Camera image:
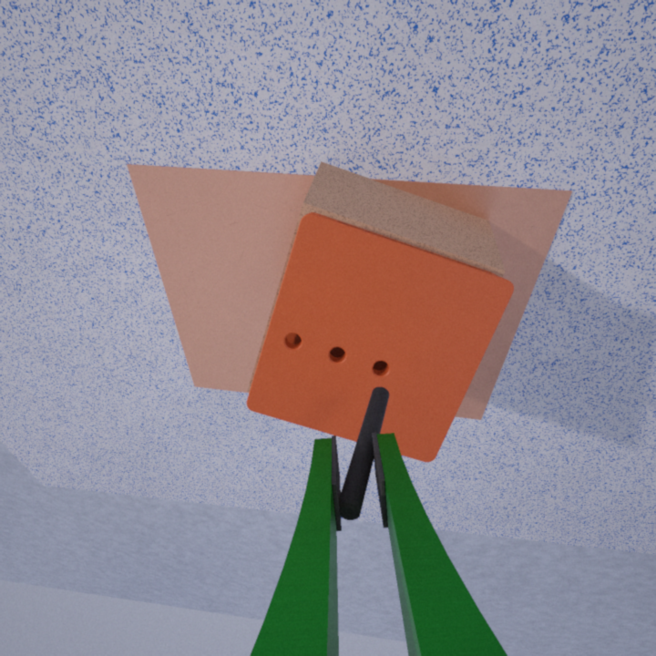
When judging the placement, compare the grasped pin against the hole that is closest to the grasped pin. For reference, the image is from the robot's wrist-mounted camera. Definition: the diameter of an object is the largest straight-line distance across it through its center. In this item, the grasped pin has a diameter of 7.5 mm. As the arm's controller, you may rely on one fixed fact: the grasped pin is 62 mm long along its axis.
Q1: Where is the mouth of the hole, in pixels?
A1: (380, 368)
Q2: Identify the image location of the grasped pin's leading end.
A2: (381, 392)
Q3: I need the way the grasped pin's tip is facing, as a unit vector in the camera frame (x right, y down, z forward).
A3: [0.27, -0.46, 0.85]
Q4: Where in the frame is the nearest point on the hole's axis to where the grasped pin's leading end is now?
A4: (389, 398)
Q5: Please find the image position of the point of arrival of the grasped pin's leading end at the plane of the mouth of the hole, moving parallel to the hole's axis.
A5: (374, 363)
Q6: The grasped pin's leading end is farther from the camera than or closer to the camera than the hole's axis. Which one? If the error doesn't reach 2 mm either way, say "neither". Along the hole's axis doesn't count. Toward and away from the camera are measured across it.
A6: Closer
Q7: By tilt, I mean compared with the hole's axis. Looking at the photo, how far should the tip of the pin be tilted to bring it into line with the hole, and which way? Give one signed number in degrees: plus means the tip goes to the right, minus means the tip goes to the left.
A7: -18°
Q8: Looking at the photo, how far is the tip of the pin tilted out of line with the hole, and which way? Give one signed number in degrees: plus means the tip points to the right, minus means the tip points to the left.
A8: 18°
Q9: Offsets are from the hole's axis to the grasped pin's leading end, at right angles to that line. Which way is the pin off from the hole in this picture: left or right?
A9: left
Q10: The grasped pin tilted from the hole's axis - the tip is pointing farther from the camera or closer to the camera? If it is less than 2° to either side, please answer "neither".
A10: Closer
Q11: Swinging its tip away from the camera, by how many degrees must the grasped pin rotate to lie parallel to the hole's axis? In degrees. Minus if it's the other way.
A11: 7
